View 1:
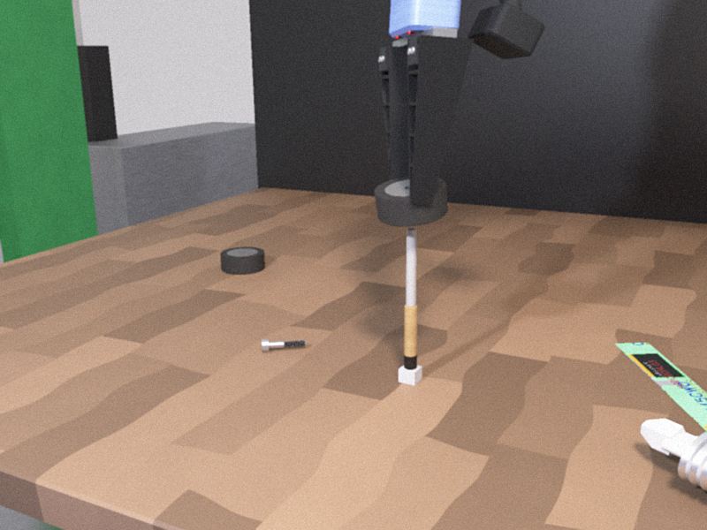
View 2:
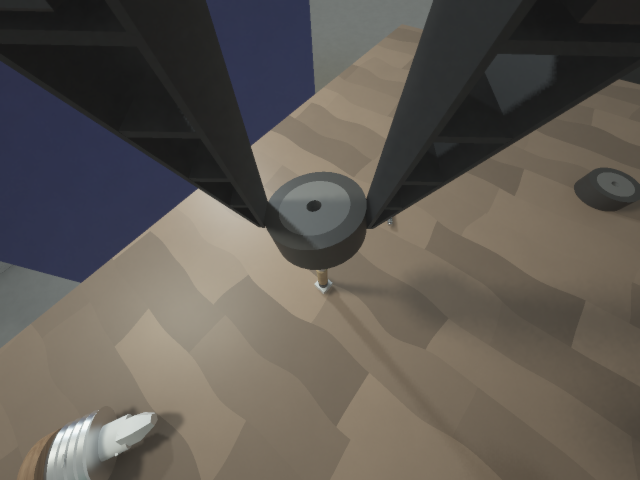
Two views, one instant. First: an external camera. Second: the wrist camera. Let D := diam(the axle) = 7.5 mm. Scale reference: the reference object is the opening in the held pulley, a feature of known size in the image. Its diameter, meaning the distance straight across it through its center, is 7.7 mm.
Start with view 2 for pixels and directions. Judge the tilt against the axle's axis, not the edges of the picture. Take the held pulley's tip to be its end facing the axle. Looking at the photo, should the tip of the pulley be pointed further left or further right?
It should be pointed further left.
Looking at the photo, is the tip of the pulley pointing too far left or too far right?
It's pointing too far right.
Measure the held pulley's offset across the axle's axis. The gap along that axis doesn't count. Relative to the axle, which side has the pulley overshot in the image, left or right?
Right
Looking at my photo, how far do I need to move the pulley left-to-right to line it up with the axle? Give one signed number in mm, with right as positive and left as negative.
-1.9 mm
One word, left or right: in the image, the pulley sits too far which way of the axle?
right
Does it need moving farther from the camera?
Yes.
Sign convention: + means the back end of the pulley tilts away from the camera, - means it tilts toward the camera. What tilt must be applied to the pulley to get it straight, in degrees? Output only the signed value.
-9.0
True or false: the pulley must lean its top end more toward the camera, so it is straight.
True
